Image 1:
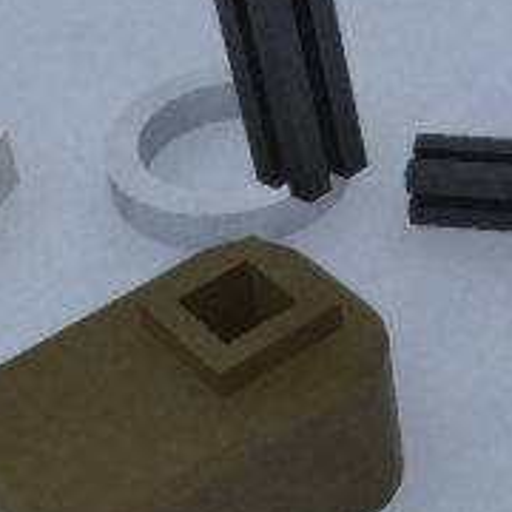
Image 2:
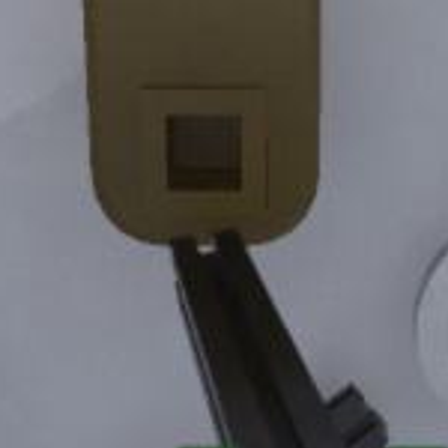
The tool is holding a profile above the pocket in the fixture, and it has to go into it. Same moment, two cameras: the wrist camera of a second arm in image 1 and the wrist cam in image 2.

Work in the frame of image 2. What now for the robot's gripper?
Tilt the profile's rear end 8° to the left, pivoting on its leading end. Twist it 7° clockwise, as seen from its rear end. Shift the profile 0.7 mm to the left and 14.3 mm toward the top of the picture. Then push it straight in.
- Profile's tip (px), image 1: (312, 173)
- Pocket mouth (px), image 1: (236, 301)
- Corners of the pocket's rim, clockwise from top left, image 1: (175, 300), (246, 259), (299, 301), (226, 345)
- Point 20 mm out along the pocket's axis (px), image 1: (214, 177)
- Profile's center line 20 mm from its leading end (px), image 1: (281, 34)
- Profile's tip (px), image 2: (206, 267)
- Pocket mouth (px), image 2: (203, 153)
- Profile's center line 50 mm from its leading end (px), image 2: (247, 372)
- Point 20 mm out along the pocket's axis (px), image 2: (197, 179)
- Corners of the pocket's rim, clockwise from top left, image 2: (165, 115), (241, 114), (241, 191), (167, 191)
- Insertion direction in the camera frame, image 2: [0.00, -0.39, 0.92]
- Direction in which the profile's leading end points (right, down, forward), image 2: [-0.13, -0.39, 0.91]
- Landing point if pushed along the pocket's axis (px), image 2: (210, 247)
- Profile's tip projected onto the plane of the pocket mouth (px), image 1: (323, 246)
